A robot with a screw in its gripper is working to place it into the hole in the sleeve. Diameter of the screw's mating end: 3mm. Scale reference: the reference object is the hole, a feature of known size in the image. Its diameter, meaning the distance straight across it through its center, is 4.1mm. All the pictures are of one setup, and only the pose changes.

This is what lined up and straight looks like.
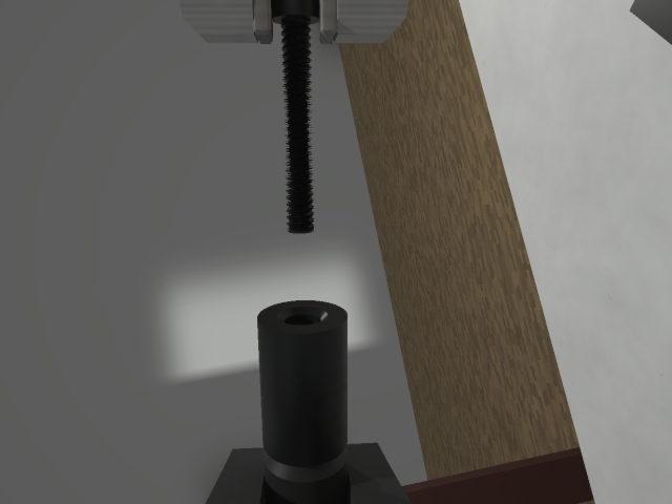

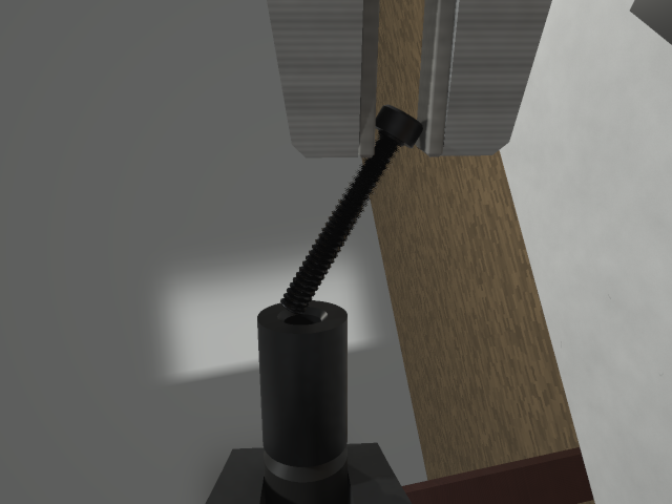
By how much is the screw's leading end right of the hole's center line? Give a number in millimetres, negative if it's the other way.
-1
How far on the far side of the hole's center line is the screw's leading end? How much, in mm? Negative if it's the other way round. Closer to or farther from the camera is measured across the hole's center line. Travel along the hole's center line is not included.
-1
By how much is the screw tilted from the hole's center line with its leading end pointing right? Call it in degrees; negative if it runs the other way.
-30
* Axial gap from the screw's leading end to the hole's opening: 1 mm

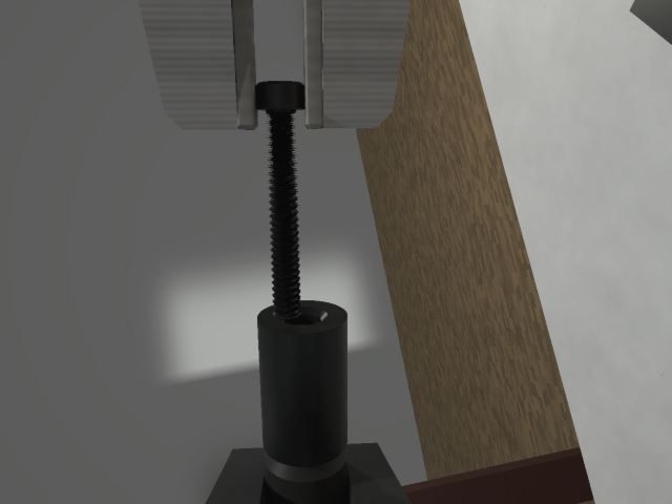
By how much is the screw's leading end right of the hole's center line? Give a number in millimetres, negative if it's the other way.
-2
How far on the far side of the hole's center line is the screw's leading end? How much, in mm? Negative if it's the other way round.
-3
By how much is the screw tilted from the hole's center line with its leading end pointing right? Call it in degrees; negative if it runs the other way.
0
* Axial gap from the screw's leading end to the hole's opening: 1 mm

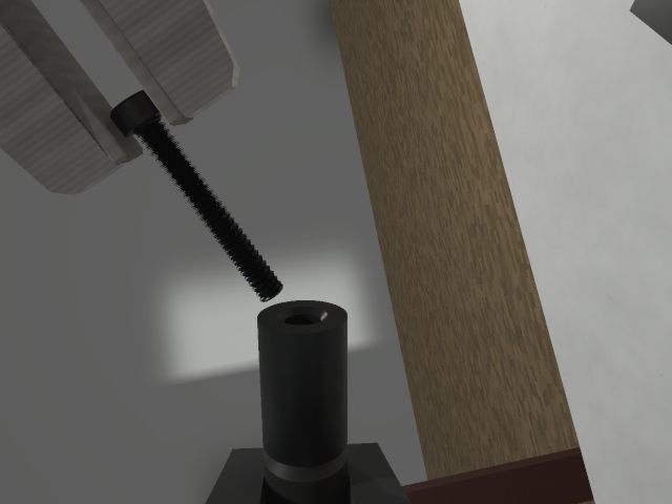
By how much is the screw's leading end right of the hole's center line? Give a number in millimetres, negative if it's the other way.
-3
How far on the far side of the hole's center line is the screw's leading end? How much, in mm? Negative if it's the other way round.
-2
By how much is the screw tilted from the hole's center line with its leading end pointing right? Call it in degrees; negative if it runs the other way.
32
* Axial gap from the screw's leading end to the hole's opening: 3 mm

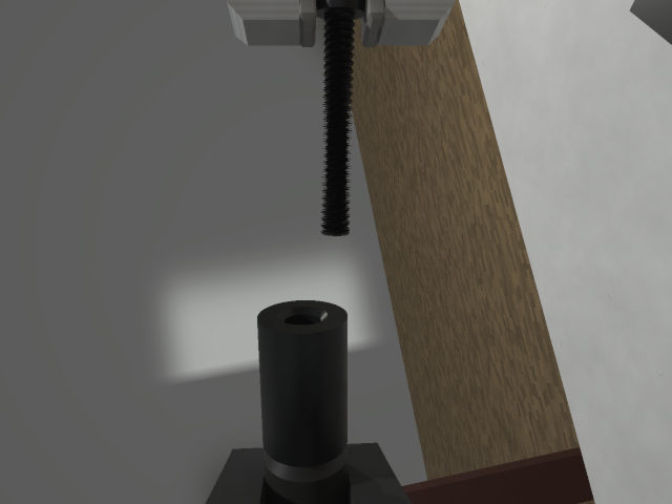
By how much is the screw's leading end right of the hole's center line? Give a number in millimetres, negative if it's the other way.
4
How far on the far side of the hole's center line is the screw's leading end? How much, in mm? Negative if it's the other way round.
-2
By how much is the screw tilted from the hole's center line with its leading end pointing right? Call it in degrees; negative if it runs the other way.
-2
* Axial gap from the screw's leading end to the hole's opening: 10 mm

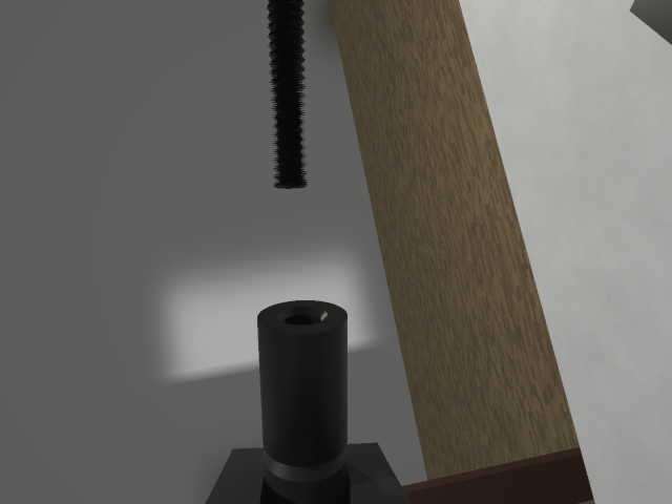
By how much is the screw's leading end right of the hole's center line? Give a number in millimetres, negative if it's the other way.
-1
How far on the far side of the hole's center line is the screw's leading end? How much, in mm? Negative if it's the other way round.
-9
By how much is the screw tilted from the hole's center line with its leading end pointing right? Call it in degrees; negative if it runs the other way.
0
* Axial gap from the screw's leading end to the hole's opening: 15 mm

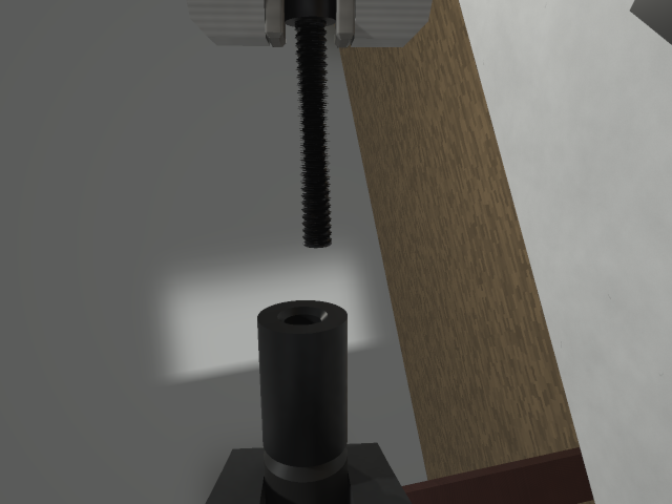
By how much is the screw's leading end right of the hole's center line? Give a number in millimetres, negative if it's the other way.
2
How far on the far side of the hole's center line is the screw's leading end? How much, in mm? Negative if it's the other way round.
-3
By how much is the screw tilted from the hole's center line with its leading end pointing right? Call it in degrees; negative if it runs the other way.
1
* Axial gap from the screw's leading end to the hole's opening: 9 mm

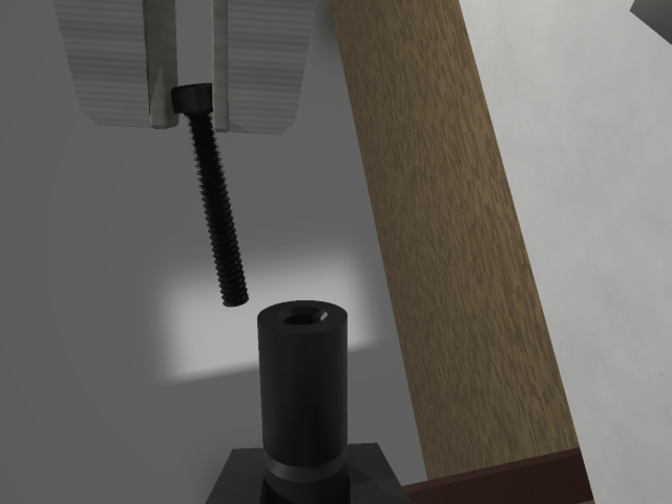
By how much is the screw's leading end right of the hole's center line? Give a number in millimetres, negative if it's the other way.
-7
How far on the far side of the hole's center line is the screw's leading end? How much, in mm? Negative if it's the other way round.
2
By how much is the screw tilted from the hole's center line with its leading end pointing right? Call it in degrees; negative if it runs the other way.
7
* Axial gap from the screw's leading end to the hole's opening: 1 mm
